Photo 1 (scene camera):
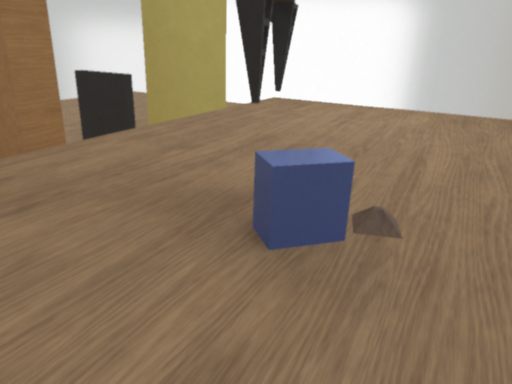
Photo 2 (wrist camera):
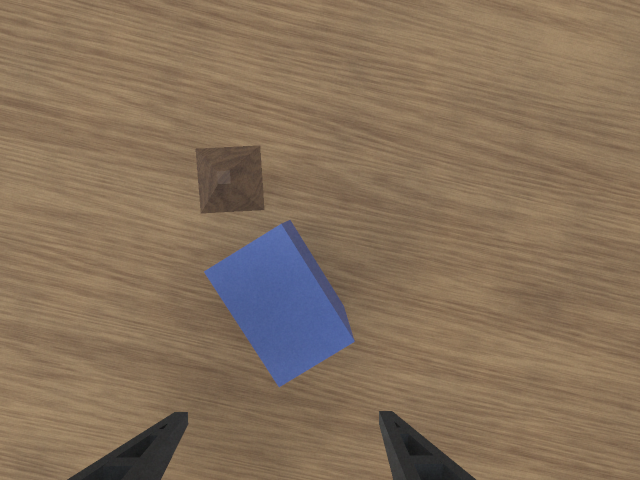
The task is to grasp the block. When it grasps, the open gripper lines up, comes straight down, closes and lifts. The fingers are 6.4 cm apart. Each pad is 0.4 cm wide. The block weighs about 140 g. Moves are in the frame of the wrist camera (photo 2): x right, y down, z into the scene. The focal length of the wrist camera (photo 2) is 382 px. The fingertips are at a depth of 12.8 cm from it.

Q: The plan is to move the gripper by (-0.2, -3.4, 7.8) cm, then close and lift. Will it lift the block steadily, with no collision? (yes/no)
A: yes

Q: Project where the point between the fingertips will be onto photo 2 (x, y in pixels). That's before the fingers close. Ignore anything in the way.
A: (294, 288)

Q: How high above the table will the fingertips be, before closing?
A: 2.3 cm
